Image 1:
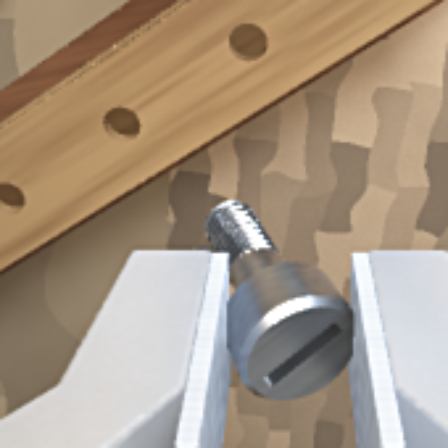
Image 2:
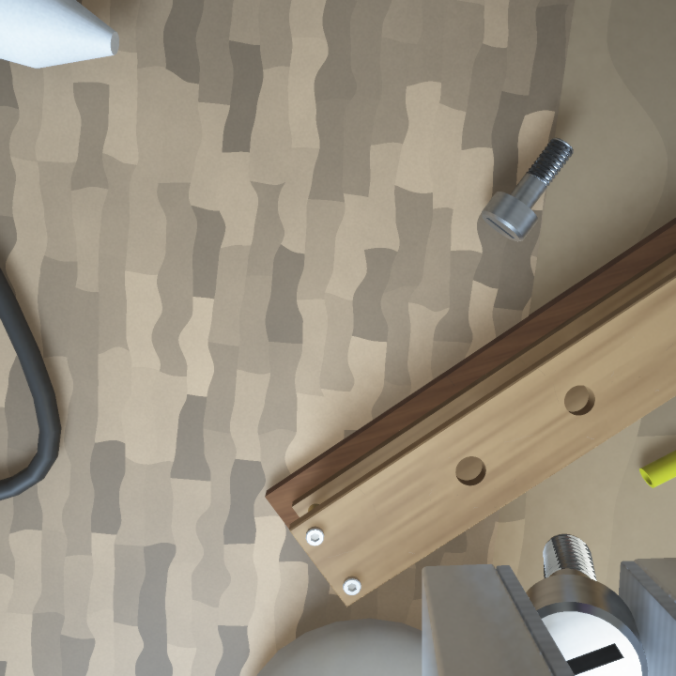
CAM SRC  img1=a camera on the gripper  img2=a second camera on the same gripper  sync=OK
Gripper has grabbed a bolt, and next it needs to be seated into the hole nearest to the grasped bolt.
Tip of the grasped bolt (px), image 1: [229, 222]
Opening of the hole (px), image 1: [248, 42]
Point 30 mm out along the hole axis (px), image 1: [239, 82]
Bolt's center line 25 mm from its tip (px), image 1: [288, 327]
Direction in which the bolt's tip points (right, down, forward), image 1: [-0.36, -0.43, 0.83]
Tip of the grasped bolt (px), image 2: [567, 554]
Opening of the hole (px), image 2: [470, 471]
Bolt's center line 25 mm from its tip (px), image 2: [576, 641]
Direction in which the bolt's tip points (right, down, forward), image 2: [0.33, -0.09, 0.94]
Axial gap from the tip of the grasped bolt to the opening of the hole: 65 mm
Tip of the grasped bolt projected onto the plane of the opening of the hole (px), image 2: [469, 434]
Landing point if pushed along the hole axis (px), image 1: [251, 87]
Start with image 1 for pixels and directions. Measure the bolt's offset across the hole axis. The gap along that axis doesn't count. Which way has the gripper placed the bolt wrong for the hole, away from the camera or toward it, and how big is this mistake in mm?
Away from the camera, 11 mm.
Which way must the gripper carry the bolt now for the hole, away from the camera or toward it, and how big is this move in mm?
Toward the camera, 11 mm.
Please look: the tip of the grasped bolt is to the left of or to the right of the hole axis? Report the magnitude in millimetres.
Right, 3 mm
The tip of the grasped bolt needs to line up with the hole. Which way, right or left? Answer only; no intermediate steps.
Left
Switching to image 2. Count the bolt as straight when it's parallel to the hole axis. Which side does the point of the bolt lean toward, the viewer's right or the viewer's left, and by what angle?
The viewer's right, 21°
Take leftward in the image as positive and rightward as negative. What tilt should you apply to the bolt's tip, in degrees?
21°
